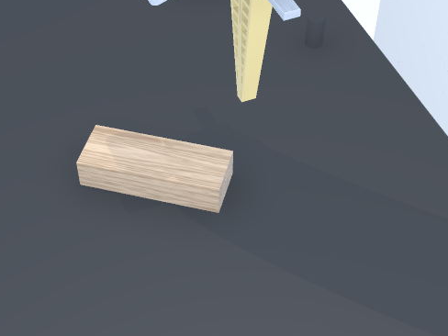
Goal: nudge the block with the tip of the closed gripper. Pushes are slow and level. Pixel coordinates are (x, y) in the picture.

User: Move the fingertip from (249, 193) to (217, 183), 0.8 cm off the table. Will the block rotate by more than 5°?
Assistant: No.
